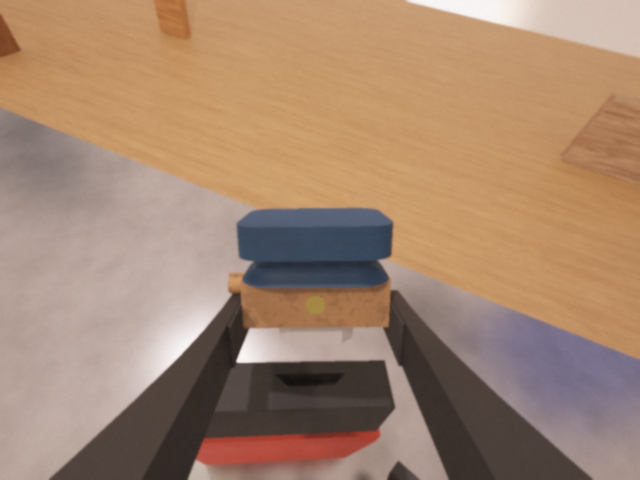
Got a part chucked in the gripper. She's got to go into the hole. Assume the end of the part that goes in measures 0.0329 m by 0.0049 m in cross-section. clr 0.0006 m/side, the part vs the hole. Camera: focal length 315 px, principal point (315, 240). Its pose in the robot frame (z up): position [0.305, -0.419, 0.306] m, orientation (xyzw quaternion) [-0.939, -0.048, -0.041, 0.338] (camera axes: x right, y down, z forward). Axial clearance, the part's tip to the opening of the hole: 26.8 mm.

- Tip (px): (316, 341)
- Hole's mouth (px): (311, 378)
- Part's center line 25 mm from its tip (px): (315, 288)
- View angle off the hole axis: 22 deg
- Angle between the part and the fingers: 90 deg
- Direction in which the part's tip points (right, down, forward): [0.01, 0.97, 0.25]
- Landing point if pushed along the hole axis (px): (310, 367)
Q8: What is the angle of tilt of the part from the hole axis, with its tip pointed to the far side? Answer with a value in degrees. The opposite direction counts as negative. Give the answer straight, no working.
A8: -29
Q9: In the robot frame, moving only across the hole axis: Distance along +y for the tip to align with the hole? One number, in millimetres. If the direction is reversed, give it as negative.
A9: -5.7
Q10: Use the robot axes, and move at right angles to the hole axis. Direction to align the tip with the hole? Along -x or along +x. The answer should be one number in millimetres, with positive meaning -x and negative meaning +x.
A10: -0.6
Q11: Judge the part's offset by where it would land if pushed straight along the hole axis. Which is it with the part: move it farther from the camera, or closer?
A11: Move it closer to the camera, 5.5 mm.
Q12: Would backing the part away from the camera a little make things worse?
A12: Yes
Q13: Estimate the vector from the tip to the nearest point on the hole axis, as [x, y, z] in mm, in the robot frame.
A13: [0.6, -5.7, 0.6]
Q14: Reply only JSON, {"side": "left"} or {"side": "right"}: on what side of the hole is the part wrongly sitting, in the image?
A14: {"side": "left"}
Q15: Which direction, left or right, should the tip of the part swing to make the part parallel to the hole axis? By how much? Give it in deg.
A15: 12 deg left
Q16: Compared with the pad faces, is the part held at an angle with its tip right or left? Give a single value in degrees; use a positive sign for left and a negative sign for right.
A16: 0
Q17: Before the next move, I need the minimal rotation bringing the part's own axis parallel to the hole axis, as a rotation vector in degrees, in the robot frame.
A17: [30, 8, 0]
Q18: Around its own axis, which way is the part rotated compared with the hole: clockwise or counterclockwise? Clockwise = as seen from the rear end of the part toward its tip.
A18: Clockwise
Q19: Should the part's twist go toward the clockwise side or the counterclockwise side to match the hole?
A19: counterclockwise
